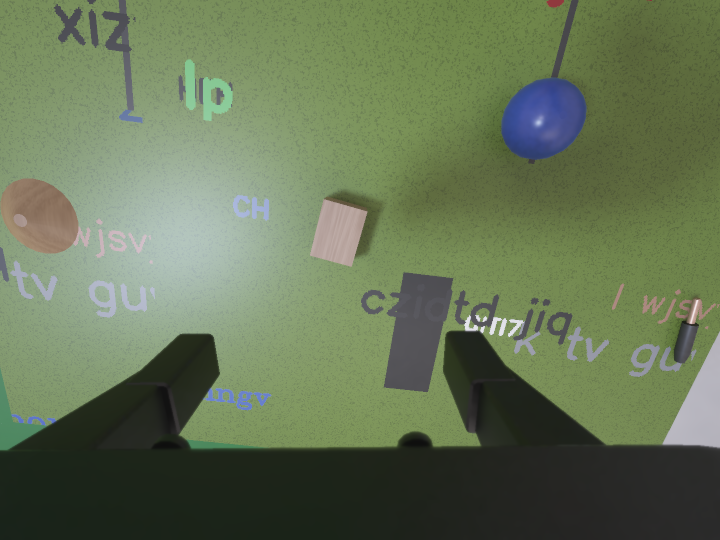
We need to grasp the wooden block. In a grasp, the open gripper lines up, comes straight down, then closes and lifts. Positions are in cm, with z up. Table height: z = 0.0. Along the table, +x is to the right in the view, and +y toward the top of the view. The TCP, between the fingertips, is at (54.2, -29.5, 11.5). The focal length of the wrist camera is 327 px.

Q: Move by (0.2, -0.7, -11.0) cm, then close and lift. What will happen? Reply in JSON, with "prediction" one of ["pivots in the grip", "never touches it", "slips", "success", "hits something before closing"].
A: {"prediction": "slips"}

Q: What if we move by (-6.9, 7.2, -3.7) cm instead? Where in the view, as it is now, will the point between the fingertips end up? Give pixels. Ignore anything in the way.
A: (133, 111)

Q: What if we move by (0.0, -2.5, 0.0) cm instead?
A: (332, 422)

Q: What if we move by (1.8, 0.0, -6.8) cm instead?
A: (378, 279)

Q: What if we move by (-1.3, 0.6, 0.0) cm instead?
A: (284, 334)
